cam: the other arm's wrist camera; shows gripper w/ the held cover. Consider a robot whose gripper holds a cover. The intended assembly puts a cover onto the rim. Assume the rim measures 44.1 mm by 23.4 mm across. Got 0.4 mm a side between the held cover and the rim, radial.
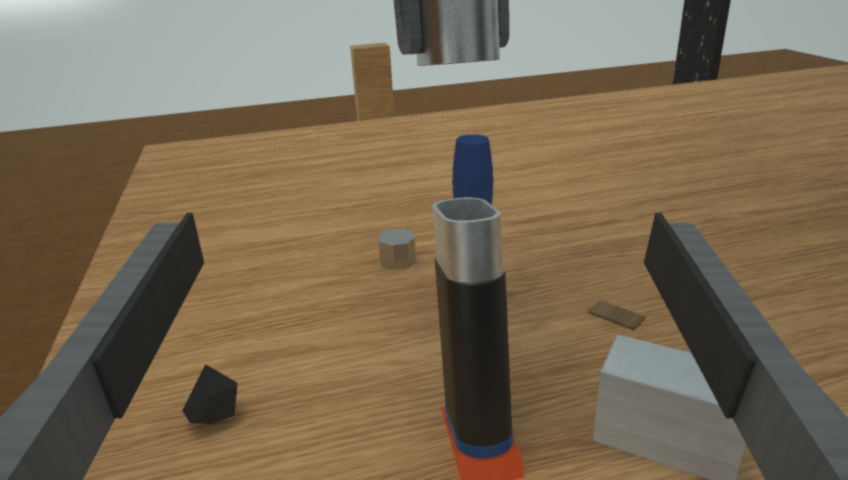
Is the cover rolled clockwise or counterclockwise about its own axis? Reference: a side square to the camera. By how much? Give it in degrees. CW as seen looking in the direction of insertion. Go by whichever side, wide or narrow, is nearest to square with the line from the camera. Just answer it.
12 deg counterclockwise

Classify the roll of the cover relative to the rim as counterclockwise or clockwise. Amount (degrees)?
0 deg

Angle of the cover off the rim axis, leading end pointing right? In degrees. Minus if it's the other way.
0

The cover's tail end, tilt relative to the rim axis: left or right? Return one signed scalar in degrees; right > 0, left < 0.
0

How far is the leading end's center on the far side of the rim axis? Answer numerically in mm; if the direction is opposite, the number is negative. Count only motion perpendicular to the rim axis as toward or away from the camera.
0

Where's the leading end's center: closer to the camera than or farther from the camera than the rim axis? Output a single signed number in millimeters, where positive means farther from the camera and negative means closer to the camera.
0

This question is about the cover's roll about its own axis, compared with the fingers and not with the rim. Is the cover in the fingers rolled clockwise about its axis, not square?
Yes
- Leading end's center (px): (456, 63)
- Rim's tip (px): (465, 209)
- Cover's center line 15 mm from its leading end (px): (454, 22)
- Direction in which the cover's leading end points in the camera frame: [0.08, 0.96, 0.28]
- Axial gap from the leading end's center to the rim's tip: 59 mm
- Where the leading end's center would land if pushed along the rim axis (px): (465, 208)
